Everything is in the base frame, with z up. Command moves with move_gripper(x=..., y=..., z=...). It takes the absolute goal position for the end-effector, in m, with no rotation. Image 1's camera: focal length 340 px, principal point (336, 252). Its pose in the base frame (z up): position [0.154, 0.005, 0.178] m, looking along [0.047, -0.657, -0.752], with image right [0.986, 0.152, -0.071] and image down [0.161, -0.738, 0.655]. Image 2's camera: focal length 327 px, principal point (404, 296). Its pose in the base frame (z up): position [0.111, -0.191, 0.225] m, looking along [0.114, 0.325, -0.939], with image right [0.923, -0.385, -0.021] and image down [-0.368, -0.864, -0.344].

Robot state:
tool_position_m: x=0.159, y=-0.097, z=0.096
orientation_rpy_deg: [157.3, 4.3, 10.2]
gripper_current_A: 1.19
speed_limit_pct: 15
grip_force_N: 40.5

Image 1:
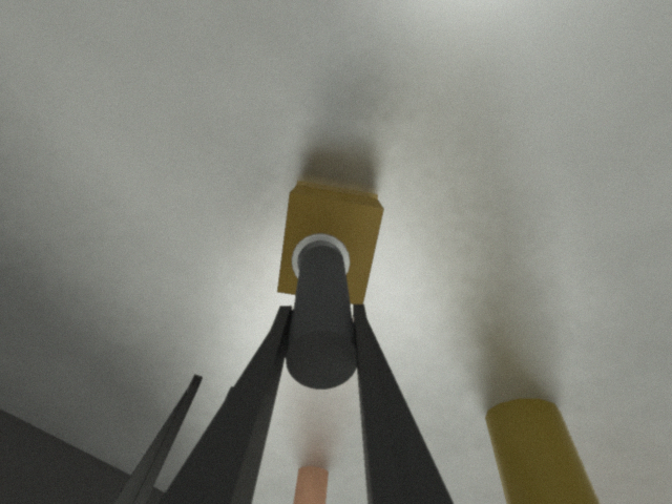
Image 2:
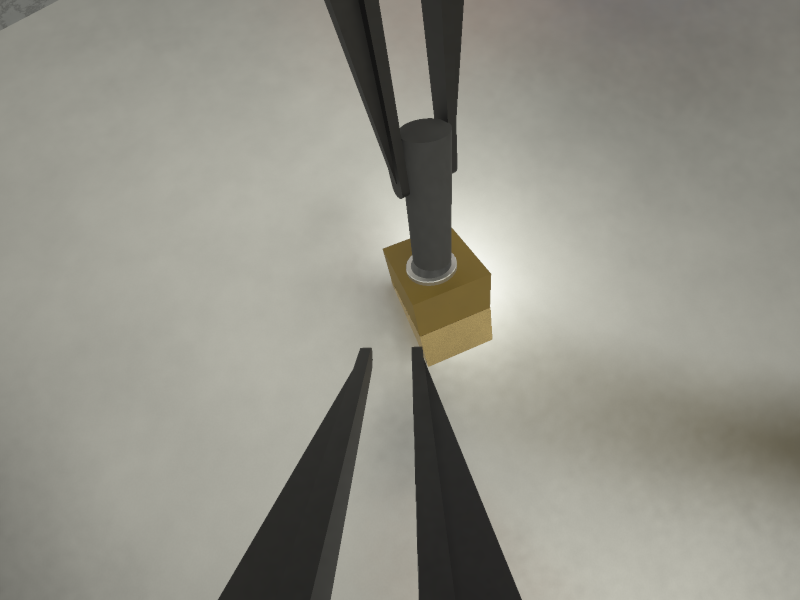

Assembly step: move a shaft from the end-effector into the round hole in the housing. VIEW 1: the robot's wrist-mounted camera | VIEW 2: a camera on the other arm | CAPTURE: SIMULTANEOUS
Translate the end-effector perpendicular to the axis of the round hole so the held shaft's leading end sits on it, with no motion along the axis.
move_gripper(x=0.158, y=-0.097, z=0.096)
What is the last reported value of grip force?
40.5 N
